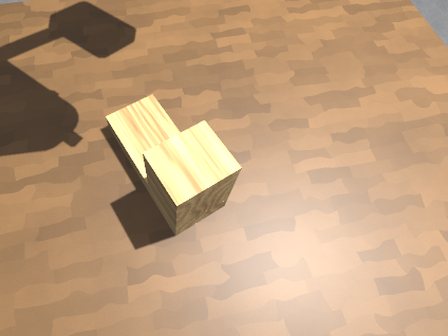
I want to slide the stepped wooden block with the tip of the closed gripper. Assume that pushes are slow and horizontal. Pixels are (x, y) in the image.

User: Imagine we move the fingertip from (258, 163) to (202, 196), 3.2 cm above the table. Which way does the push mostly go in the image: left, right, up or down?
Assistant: left

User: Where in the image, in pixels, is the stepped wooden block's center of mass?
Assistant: (175, 168)

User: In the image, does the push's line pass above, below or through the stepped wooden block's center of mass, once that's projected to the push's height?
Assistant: Below it

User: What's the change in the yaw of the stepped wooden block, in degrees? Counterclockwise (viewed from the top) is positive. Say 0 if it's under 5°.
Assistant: -23
